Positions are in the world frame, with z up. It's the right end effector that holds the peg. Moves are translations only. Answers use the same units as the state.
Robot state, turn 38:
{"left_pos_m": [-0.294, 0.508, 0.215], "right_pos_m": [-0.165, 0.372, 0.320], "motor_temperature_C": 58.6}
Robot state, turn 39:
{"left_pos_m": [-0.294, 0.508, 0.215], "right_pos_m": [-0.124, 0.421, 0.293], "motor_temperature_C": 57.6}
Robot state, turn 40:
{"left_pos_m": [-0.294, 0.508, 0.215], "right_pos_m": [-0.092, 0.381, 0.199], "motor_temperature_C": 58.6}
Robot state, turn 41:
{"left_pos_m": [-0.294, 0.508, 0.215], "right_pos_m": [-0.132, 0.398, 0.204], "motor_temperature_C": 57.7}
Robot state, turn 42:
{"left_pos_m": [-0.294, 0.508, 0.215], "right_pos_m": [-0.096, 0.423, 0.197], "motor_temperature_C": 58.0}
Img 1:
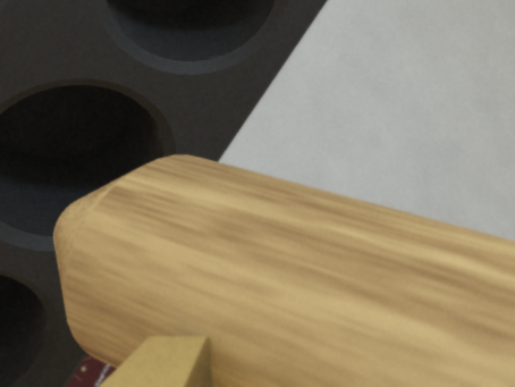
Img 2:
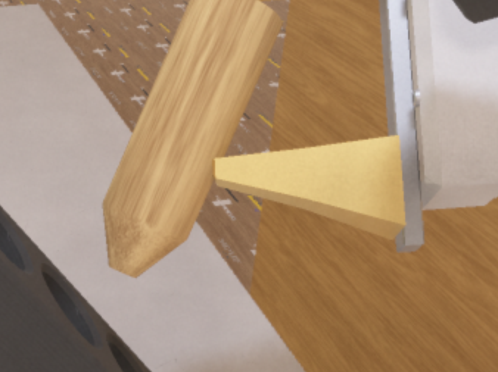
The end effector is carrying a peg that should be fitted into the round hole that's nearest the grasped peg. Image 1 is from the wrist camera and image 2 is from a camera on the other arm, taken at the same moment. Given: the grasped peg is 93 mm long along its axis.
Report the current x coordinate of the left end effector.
-0.294 m

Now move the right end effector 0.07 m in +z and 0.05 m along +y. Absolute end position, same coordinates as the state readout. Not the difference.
[-0.096, 0.473, 0.267]
